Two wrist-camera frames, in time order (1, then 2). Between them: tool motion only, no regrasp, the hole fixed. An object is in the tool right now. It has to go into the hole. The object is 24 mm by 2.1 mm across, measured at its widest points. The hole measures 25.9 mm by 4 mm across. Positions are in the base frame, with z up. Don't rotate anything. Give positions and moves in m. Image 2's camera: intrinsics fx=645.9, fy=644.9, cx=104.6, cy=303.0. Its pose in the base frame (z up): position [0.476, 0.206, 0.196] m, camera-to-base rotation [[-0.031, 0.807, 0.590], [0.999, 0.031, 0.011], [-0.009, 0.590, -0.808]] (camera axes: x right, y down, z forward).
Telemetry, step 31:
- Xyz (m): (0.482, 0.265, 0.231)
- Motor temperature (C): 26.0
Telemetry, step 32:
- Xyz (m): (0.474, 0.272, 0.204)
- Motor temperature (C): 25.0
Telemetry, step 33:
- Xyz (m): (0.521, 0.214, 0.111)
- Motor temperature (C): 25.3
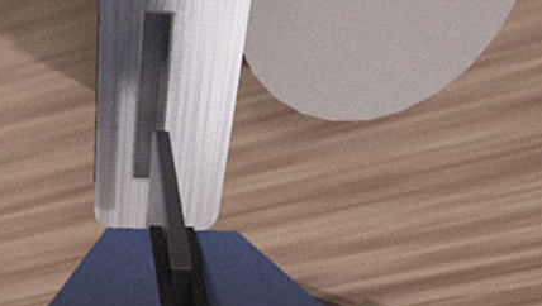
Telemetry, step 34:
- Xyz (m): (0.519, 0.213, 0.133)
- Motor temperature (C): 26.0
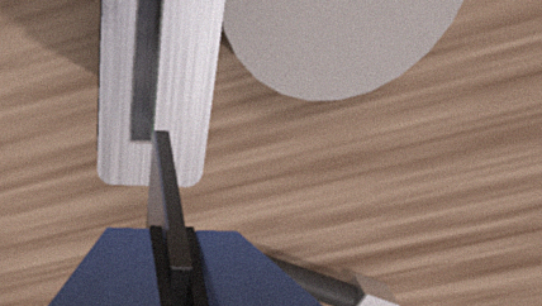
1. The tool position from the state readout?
(0.519, 0.213, 0.133)
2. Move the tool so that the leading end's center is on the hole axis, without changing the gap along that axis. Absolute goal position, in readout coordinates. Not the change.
(0.511, 0.213, 0.133)
